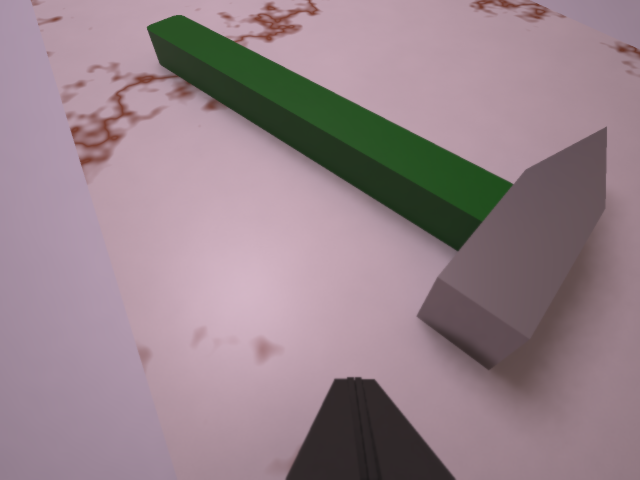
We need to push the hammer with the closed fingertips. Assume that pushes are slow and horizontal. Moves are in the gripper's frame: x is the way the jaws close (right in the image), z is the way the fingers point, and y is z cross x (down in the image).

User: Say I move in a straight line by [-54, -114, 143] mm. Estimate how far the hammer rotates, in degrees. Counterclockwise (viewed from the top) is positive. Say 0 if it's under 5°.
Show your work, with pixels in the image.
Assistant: The push goes from [353, 394] to [247, 61].
In the image, it goes mostly up.
The center of mass is at [487, 220].
The push's line passes left of the center of mass.
Pushing up, left of the center of mass, turns it clockwise.
Answer: -11

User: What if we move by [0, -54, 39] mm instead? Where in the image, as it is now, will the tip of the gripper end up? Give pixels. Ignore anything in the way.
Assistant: [349, 189]

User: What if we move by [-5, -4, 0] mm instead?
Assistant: [337, 383]
